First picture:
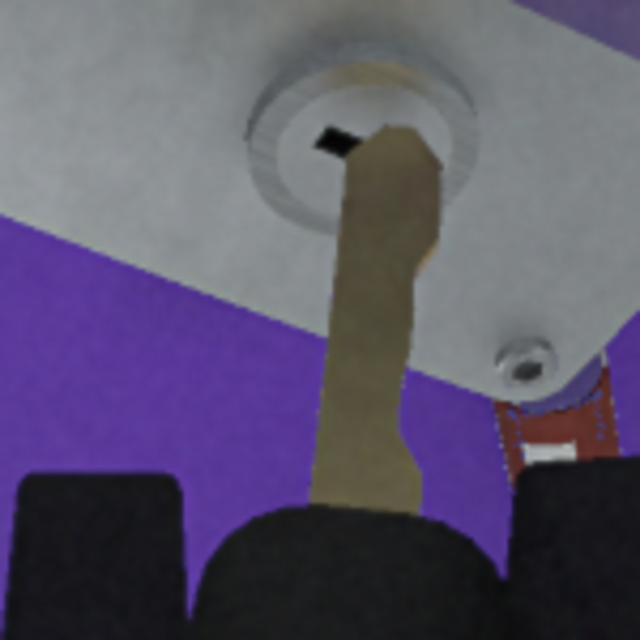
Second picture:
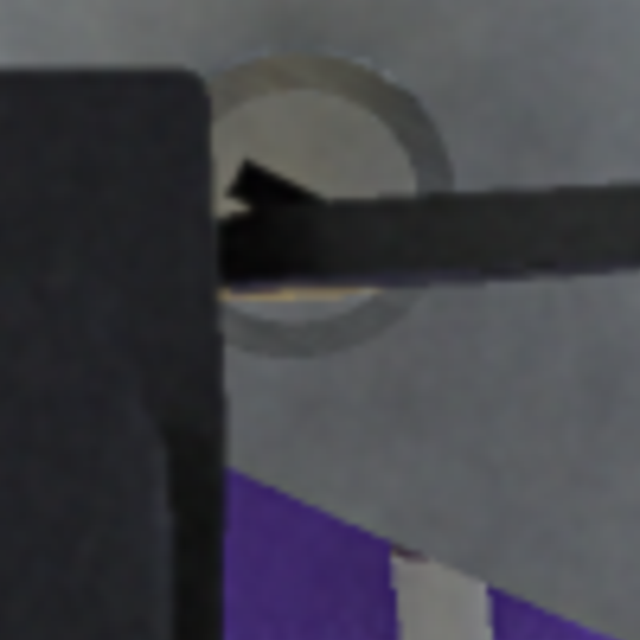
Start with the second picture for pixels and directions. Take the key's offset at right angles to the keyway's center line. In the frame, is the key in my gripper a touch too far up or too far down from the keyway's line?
down

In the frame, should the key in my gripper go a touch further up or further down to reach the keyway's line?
up

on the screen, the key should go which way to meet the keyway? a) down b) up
b

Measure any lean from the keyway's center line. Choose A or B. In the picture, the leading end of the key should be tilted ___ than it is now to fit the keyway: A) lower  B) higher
B

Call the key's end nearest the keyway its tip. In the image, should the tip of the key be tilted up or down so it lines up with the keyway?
up

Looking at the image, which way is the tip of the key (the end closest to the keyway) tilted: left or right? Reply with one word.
left

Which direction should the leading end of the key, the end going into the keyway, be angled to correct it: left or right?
right

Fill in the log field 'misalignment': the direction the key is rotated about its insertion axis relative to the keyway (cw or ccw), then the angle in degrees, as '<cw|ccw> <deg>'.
ccw 27.9

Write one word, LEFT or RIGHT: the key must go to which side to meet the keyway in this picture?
RIGHT

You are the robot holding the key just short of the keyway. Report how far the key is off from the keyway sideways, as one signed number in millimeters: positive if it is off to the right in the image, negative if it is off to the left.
-2.1 mm

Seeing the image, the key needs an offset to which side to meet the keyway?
The right
